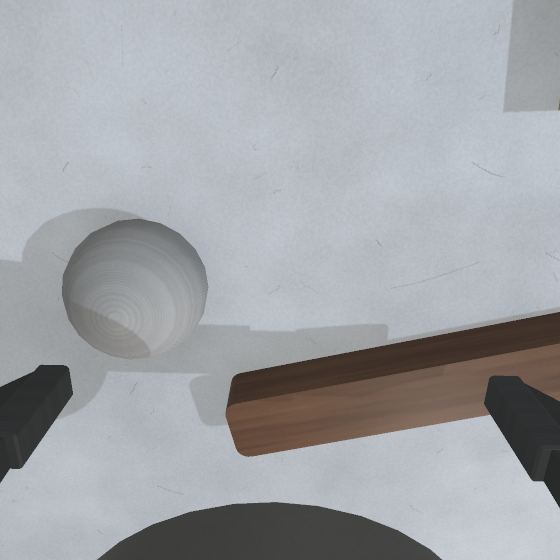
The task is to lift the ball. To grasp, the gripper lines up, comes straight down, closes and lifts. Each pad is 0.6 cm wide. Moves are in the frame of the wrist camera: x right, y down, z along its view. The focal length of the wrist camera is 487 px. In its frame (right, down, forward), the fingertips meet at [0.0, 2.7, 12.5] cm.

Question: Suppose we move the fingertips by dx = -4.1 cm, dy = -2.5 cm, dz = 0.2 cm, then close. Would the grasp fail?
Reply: No
